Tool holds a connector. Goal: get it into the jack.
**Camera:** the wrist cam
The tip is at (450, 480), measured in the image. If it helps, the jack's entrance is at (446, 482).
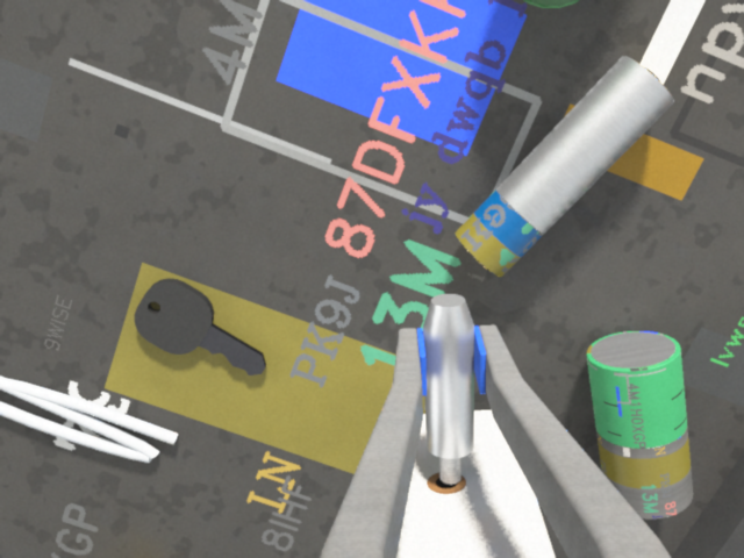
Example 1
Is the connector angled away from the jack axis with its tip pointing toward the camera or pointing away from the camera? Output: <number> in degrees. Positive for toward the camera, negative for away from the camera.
-3
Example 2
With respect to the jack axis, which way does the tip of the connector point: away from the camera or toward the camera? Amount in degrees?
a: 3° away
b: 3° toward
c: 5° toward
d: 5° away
a
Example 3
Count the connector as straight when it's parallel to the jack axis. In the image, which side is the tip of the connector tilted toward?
Left
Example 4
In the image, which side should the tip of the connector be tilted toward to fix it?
Right
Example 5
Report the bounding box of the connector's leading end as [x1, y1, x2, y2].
[443, 475, 458, 484]
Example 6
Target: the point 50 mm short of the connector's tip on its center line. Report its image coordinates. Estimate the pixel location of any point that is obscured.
(448, 306)
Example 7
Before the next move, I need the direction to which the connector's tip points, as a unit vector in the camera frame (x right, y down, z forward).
[0.05, 0.93, 0.36]
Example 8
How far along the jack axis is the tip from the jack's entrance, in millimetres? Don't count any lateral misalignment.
0.3 mm
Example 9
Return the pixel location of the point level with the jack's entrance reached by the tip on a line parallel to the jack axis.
(450, 480)
